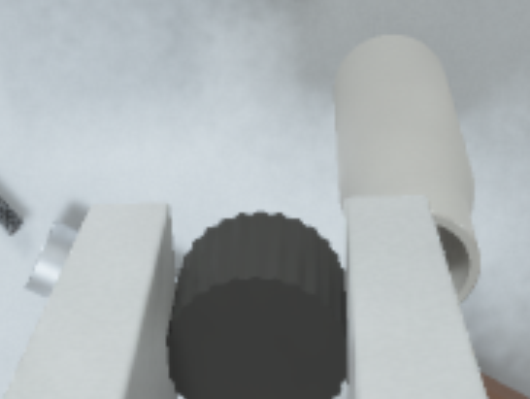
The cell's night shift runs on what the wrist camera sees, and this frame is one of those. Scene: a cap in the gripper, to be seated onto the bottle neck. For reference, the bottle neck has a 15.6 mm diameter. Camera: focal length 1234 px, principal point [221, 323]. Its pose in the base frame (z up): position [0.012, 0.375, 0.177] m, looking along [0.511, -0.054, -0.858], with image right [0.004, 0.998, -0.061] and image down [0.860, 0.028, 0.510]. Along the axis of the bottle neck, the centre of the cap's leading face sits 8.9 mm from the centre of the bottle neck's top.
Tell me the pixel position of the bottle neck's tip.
[418, 267]

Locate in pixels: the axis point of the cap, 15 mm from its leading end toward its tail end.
[257, 352]

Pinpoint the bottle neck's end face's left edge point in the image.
[356, 271]

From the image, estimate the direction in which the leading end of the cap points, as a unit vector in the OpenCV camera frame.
[0.06, -0.50, 0.86]

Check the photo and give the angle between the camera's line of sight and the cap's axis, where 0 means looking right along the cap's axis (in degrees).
29 degrees

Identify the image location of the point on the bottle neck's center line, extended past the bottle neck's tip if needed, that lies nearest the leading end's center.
[424, 303]

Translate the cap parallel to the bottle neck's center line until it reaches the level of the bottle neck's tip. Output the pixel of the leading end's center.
[264, 253]

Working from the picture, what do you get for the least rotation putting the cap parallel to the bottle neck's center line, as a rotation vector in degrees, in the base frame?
[0, 0, 0]

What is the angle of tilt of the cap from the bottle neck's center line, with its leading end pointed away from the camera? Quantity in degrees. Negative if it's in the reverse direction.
0

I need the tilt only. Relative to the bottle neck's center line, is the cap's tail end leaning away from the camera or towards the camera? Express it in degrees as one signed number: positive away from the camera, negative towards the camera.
0

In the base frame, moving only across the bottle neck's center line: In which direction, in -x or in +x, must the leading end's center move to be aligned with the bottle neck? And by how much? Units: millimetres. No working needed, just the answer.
+x, 1.5 mm

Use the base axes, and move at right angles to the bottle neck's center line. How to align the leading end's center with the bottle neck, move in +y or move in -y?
+y

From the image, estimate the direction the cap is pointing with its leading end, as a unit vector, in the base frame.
[0.01, 0.00, -1.00]

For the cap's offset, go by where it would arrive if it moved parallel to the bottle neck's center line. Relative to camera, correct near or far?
Far

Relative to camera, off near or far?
Near
